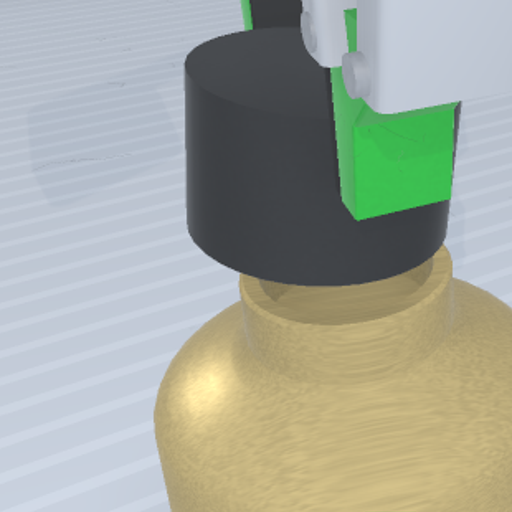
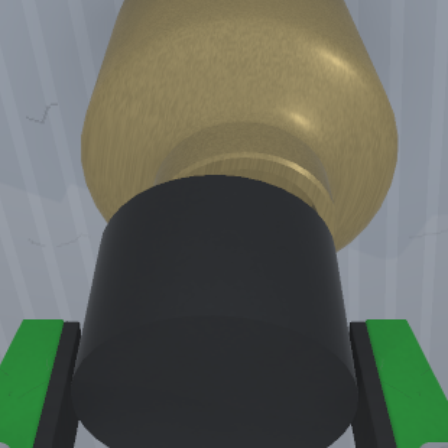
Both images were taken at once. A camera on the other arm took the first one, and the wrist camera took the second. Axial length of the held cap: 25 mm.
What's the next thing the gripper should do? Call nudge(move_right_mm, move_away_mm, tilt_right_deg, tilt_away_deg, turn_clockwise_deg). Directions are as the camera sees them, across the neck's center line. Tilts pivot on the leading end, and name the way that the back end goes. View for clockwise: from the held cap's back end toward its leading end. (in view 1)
nudge(3.5, 6.0, -7, -1, 0)
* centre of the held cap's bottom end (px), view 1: (320, 219)
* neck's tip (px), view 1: (347, 264)
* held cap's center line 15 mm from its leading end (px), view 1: (325, 131)
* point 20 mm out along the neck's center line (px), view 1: (338, 158)
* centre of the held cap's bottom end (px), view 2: (217, 260)
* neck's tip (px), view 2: (243, 233)
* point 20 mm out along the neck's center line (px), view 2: (247, 316)
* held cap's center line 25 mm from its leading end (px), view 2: (213, 404)
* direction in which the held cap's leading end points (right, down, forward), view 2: [0.02, -0.56, 0.83]
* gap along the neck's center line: 12.5 mm
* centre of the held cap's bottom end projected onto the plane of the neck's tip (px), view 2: (217, 212)
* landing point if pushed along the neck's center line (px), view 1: (327, 286)
